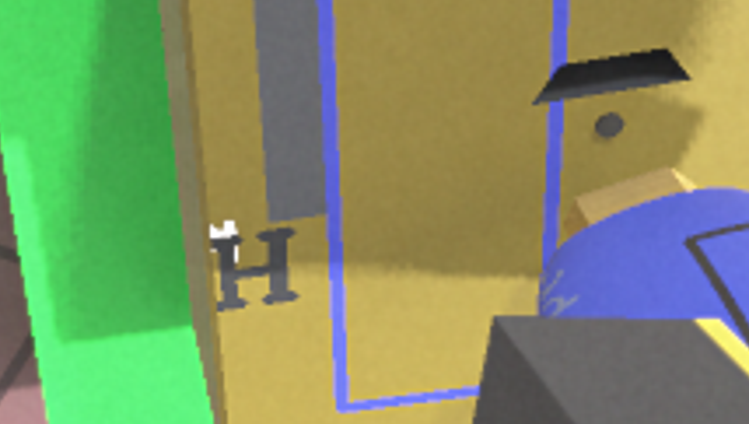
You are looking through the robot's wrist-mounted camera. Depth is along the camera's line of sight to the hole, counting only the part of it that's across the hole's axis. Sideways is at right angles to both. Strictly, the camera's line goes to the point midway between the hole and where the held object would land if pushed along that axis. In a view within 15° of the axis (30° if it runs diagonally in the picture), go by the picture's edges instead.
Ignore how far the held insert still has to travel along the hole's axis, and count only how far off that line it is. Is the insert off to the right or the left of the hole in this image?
The left

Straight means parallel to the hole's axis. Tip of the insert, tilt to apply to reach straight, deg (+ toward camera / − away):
-3°

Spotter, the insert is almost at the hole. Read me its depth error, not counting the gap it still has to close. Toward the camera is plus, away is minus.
-6.8 mm

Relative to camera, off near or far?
Far

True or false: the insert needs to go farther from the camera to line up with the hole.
False

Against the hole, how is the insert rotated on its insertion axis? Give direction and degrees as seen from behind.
Anticlockwise 13°

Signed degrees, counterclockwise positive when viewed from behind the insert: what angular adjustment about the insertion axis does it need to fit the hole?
-13
